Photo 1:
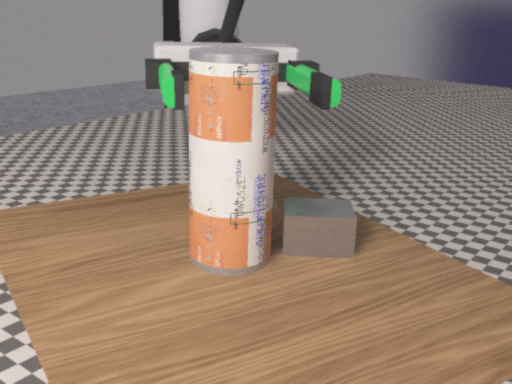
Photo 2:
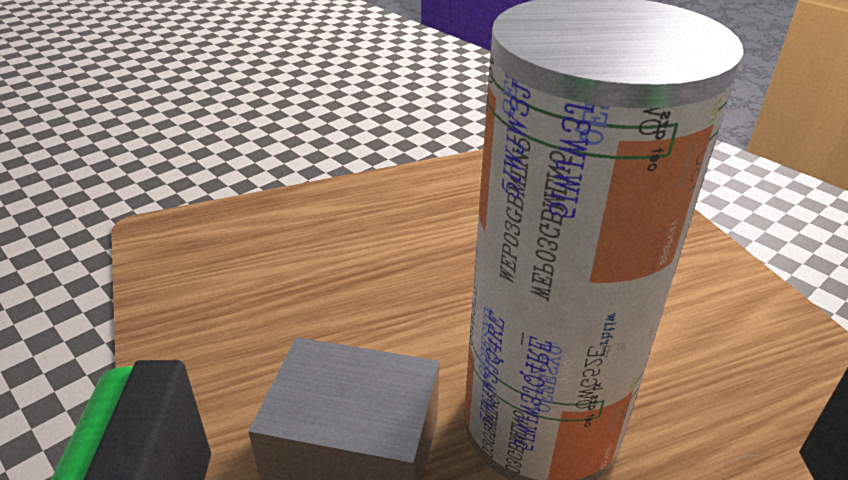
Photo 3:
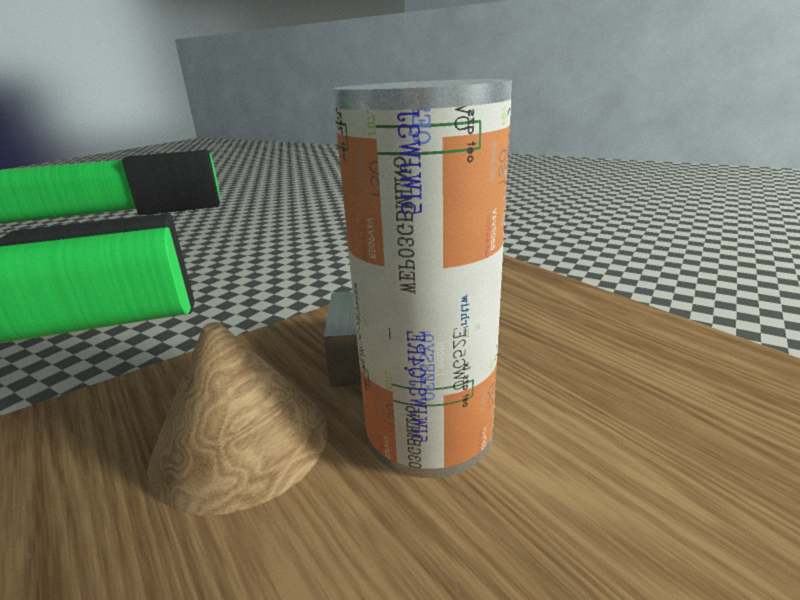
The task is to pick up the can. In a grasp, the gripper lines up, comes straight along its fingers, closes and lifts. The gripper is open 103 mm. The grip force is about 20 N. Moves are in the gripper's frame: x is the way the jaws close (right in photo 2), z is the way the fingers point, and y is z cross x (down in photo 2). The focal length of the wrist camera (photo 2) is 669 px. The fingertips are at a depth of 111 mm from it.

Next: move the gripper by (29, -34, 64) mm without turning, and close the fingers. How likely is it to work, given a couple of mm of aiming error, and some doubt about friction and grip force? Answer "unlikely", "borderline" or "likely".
borderline
